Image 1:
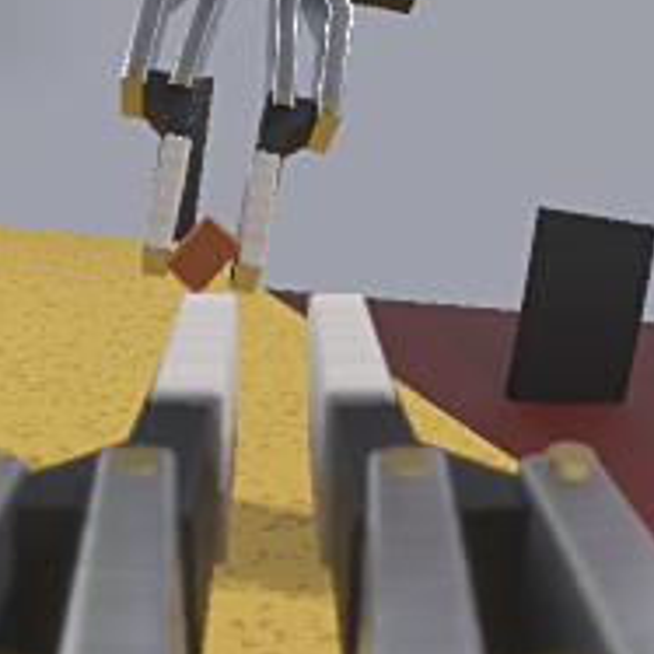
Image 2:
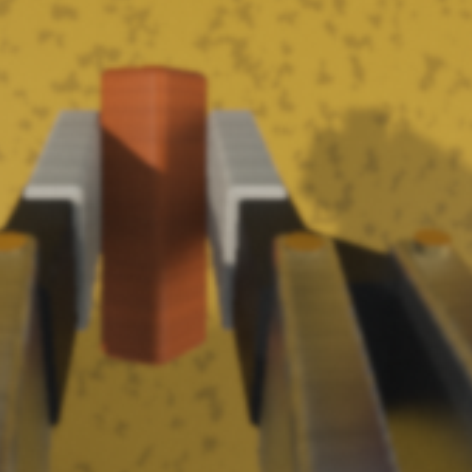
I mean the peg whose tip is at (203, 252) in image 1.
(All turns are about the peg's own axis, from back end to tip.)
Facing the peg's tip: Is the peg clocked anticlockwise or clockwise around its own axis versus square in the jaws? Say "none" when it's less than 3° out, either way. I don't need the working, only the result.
clockwise
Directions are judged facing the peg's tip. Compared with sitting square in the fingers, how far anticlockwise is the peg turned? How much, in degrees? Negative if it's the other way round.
-31
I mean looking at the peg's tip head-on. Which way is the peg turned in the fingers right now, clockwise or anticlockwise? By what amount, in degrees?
clockwise, 31°
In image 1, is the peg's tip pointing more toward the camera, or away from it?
toward
